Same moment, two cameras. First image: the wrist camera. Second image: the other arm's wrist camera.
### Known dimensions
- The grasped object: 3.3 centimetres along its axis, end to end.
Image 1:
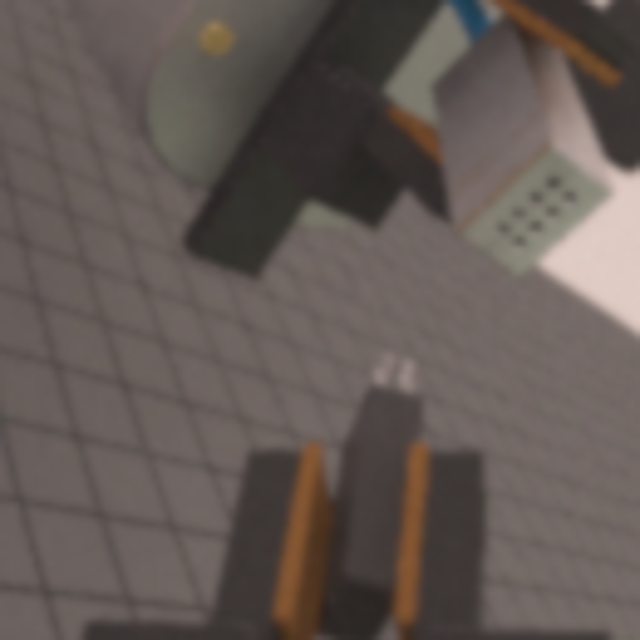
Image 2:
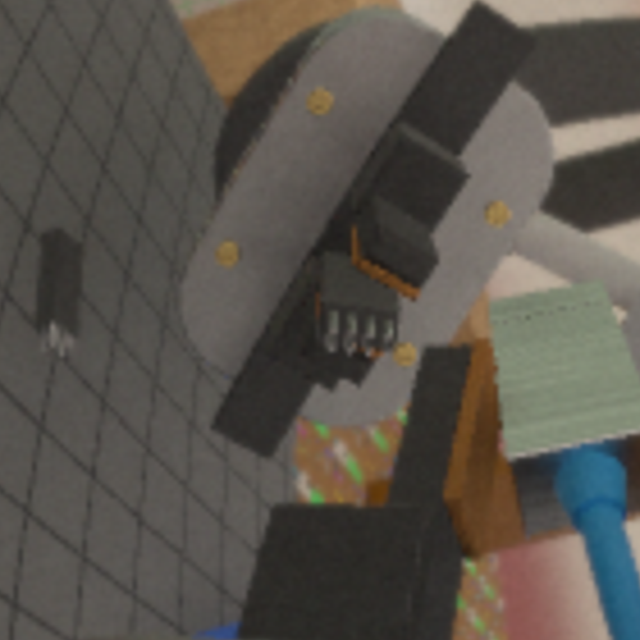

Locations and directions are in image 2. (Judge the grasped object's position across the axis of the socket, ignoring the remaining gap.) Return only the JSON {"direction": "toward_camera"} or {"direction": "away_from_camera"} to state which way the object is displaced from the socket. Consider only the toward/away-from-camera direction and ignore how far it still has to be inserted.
{"direction": "away_from_camera"}
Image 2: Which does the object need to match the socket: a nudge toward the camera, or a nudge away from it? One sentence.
It needs a nudge toward the camera.
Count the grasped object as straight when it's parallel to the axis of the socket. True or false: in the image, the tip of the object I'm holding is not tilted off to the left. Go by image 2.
True
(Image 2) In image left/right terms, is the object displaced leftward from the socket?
Yes
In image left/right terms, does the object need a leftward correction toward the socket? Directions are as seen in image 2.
No
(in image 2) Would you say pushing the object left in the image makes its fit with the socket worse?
Yes
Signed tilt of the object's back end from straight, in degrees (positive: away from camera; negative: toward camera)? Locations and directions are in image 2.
+5.1°
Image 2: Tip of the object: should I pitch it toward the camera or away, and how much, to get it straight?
Away, 5.1°
